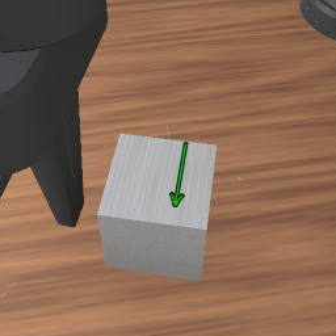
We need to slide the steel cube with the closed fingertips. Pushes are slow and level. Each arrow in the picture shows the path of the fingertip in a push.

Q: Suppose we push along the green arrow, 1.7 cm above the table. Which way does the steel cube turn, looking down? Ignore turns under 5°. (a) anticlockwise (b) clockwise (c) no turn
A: b
